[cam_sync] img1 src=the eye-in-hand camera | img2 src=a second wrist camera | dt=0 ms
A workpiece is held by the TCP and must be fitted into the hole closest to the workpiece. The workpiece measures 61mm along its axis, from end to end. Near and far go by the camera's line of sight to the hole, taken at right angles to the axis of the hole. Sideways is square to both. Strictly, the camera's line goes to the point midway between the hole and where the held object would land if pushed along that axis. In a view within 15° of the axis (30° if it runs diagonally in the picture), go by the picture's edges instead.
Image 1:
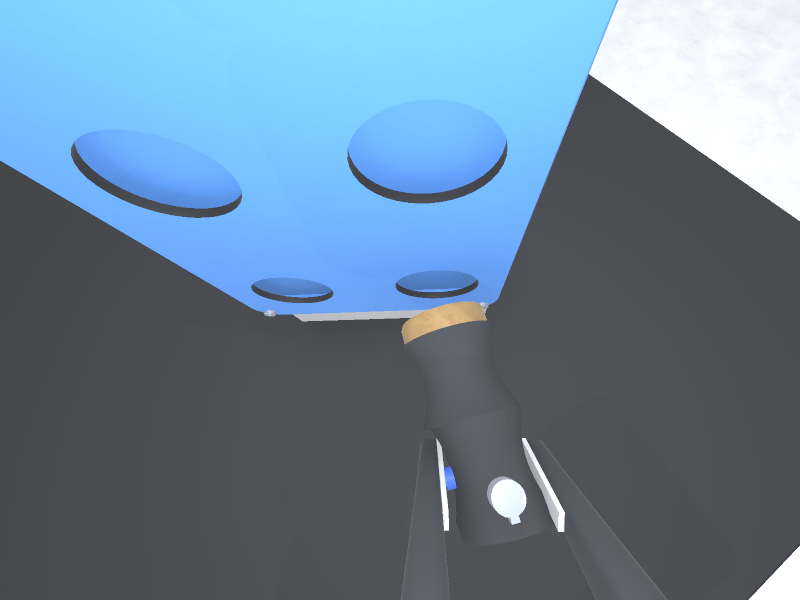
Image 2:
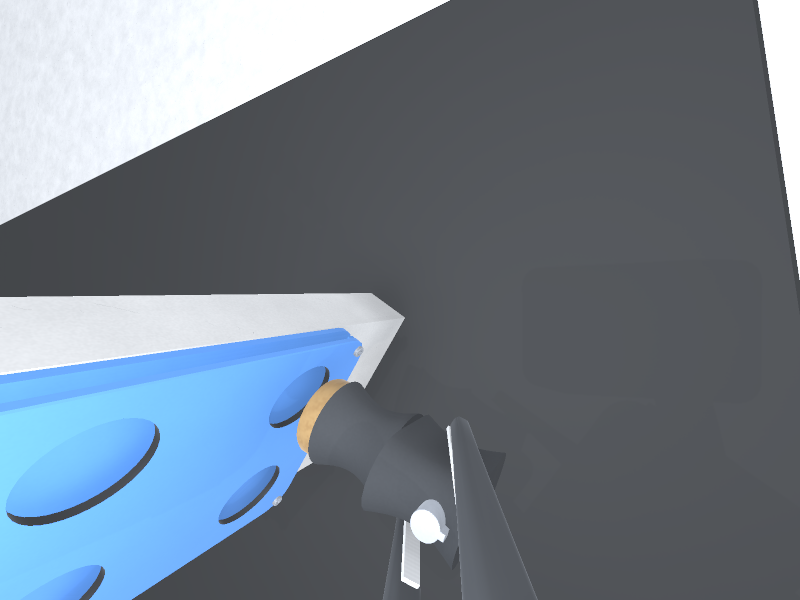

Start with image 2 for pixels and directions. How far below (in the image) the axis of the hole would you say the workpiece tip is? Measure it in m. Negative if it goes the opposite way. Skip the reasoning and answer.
-0.0012

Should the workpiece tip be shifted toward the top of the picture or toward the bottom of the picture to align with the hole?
down

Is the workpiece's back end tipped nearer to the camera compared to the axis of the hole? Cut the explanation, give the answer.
yes

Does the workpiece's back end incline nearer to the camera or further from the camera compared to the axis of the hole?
nearer

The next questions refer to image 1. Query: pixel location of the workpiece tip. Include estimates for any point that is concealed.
(441, 317)

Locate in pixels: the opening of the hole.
(436, 285)

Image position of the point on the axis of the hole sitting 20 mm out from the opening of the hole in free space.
(438, 344)

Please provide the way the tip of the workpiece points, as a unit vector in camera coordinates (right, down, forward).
[-0.25, -0.91, 0.32]

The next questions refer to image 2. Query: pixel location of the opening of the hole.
(301, 397)

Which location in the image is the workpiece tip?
(323, 413)

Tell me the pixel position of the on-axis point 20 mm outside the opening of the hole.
(338, 433)

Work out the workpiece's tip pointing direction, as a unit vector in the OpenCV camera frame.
[-0.84, -0.31, 0.44]

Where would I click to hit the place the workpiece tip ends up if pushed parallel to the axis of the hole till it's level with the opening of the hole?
(303, 394)

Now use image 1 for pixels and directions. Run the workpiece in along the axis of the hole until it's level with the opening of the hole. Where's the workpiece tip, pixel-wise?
(439, 286)
